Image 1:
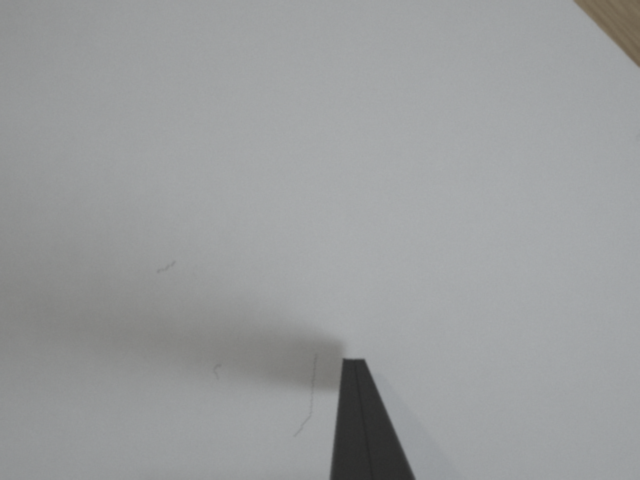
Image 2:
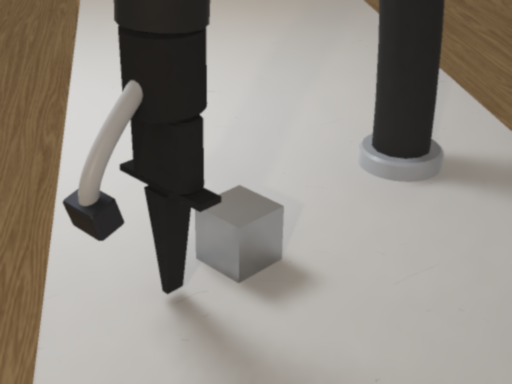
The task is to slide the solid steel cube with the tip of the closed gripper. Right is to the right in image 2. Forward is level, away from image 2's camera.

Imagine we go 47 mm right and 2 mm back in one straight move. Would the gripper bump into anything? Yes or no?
No
